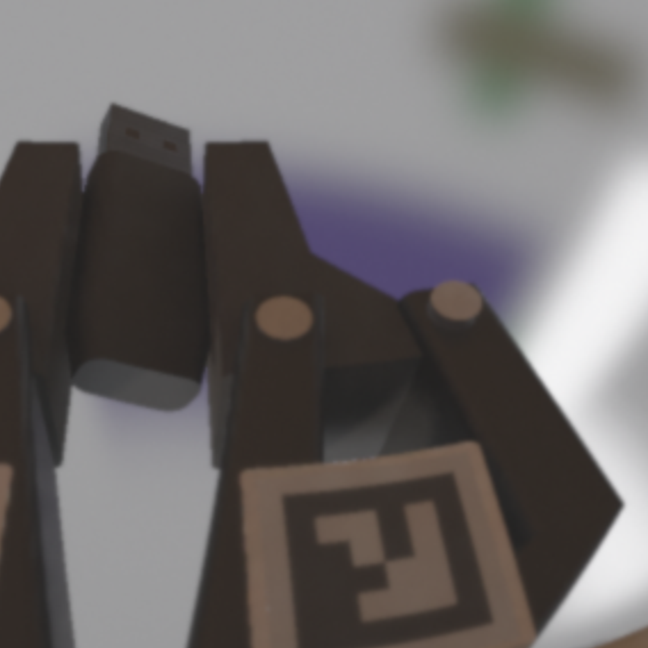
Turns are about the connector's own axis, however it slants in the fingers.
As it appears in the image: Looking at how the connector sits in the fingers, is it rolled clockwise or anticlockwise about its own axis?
clockwise
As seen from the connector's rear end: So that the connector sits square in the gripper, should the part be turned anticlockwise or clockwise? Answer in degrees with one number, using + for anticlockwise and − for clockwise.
24
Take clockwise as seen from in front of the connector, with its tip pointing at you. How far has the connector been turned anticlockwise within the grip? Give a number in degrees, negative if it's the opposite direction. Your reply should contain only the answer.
24
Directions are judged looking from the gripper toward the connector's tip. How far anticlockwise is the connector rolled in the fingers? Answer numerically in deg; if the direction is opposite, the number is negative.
-24
